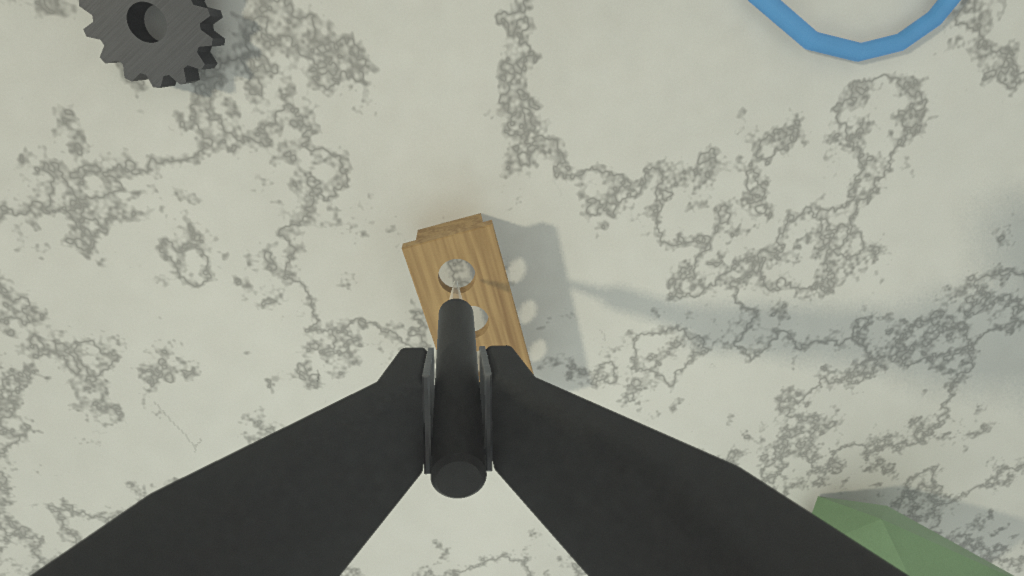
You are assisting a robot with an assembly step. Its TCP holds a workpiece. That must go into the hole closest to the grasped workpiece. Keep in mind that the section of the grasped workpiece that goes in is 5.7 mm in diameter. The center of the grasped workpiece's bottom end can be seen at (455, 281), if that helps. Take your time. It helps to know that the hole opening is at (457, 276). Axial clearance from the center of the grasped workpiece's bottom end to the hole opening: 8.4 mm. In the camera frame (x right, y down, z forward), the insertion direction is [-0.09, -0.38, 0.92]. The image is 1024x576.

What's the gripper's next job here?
It's lined up and straight, so slide it straight in.

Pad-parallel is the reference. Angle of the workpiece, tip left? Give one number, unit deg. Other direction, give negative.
0

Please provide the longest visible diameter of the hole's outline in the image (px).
38

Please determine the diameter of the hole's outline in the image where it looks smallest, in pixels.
35

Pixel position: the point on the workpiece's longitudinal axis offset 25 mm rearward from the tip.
(456, 313)

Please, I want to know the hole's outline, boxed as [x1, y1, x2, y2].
[438, 258, 475, 293]

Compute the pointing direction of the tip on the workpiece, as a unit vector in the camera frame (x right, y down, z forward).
[-0.09, -0.37, 0.92]

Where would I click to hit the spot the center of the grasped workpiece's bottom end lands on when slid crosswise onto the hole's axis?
(457, 285)

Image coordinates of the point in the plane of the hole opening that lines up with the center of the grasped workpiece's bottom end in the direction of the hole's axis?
(455, 272)
